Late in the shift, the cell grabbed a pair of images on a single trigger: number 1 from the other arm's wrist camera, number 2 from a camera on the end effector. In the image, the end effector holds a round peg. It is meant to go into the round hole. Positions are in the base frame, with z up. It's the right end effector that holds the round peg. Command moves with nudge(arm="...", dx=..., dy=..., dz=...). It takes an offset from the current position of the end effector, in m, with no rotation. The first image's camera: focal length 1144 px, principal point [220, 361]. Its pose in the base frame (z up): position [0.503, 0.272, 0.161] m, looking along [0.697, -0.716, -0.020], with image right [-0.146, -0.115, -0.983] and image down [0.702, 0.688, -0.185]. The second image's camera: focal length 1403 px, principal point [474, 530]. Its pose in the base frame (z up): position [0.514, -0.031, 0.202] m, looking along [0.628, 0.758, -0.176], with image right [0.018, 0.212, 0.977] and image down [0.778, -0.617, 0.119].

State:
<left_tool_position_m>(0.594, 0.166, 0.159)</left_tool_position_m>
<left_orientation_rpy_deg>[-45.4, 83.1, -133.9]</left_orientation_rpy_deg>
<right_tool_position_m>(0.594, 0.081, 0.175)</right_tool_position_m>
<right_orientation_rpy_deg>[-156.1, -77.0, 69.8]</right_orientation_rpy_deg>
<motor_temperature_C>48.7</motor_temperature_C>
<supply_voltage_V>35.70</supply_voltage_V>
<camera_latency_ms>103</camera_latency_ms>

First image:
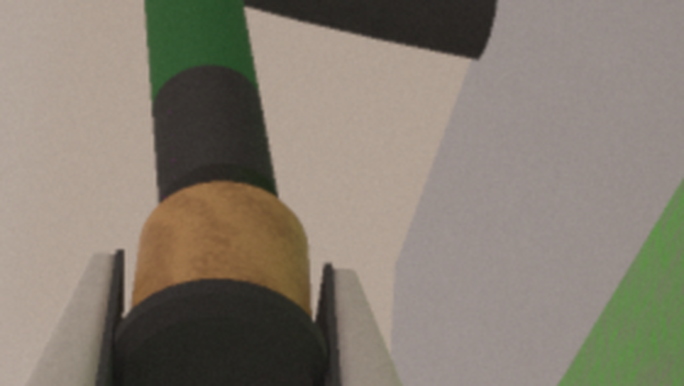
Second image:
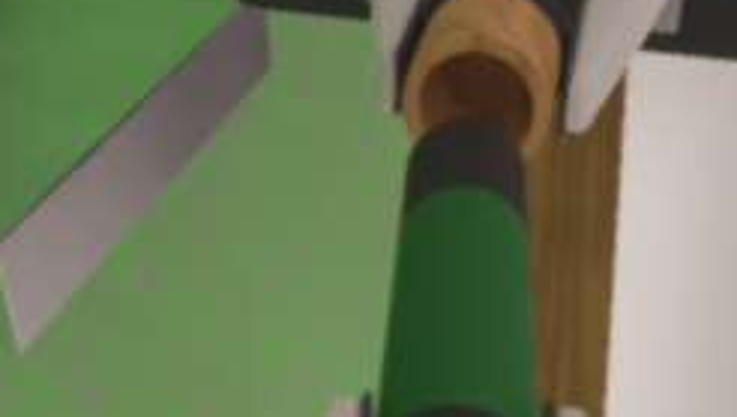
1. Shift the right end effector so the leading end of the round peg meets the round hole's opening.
nudge(arm="right", dx=-0.004, dy=0.012, dz=-0.001)
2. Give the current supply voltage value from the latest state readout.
35.70 V
